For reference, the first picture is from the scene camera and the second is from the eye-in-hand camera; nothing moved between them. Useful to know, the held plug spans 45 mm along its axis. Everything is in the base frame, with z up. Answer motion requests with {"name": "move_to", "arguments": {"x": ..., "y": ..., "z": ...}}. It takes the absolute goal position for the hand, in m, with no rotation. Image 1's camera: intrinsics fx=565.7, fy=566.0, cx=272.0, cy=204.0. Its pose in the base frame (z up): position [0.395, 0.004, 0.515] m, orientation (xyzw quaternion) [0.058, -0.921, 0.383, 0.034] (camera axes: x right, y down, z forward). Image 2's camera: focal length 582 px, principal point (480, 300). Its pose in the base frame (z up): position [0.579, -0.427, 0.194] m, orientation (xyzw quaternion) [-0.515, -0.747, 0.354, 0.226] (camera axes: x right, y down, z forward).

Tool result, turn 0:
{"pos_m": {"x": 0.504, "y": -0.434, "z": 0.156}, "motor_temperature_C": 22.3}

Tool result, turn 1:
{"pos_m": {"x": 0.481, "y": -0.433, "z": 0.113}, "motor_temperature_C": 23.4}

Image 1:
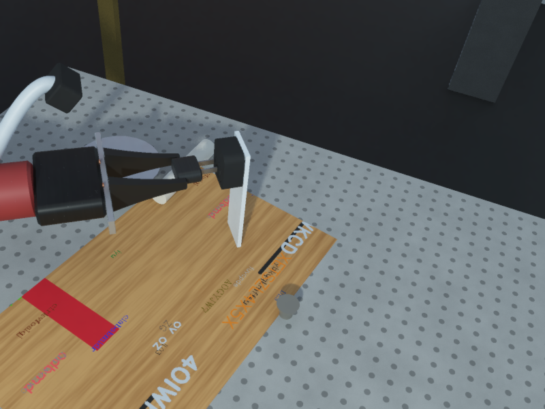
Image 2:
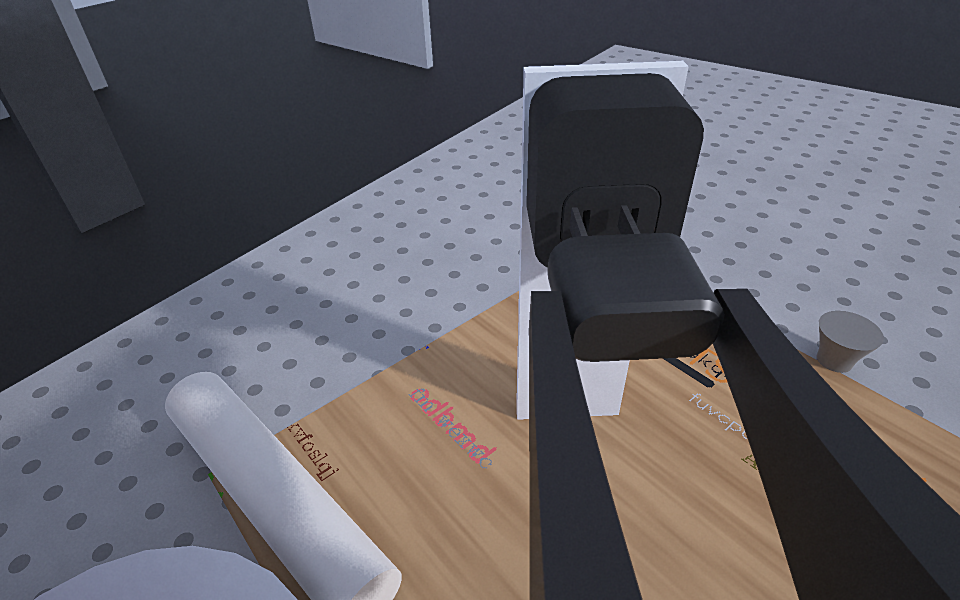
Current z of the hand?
0.113

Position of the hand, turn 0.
{"x": 0.504, "y": -0.434, "z": 0.156}
